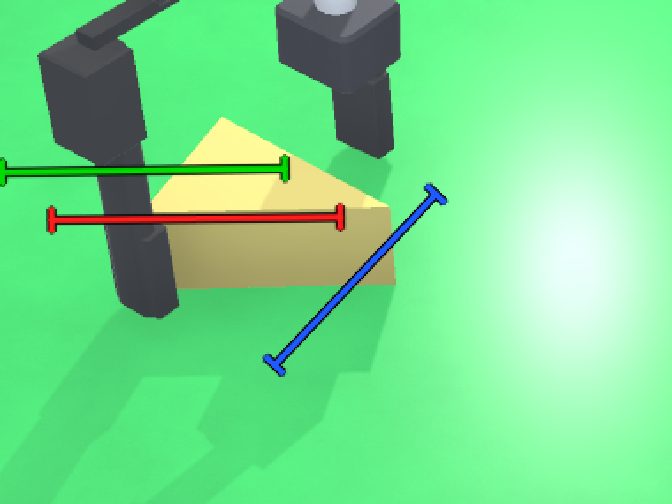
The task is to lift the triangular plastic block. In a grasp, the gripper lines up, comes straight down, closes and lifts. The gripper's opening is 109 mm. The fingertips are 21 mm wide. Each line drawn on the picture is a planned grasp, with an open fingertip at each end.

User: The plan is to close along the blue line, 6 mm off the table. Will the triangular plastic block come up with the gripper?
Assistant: Yes
